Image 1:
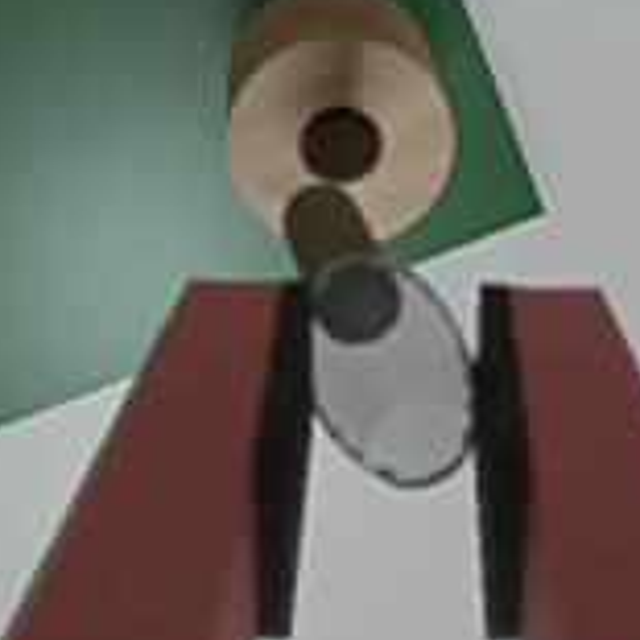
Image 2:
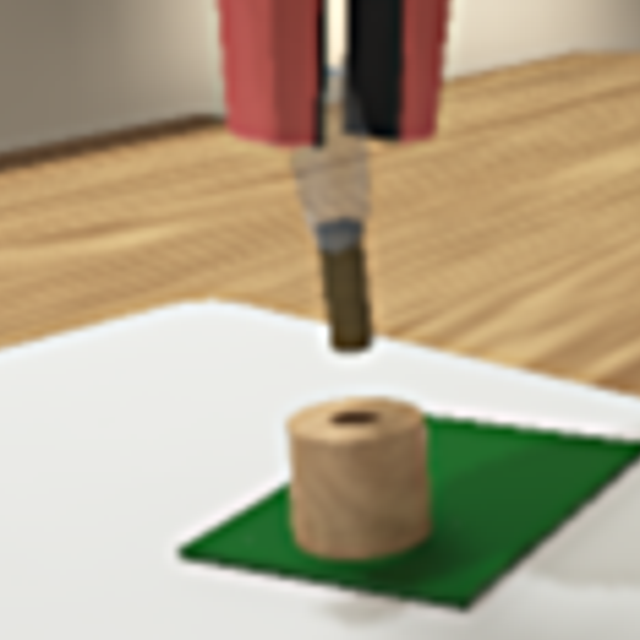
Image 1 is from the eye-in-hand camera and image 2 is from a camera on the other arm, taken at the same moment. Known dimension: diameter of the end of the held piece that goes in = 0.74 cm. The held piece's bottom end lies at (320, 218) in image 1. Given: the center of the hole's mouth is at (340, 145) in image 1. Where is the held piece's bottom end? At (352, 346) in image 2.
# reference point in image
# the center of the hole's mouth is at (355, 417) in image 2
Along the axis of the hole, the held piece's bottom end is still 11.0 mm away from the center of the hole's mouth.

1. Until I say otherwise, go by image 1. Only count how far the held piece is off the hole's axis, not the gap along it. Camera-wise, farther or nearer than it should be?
Farther
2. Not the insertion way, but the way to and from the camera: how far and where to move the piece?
2.7 mm closer to the camera
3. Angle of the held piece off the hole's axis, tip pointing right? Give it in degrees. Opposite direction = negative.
-6
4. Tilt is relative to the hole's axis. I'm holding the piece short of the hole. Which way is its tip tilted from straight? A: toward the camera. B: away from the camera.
B
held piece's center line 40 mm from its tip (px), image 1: (403, 404)
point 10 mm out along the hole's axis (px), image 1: (346, 185)
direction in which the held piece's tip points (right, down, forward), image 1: [-0.23, -0.36, 0.90]
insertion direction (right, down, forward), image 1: [-0.12, -0.44, 0.89]
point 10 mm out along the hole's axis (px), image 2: (351, 359)
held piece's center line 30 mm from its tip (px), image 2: (332, 173)
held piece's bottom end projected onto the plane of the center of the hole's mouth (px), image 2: (357, 409)
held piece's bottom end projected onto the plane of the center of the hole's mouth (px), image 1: (315, 173)
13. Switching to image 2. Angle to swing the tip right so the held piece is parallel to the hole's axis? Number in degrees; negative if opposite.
-2
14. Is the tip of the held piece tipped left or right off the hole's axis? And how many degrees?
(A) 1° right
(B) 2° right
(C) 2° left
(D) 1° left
B
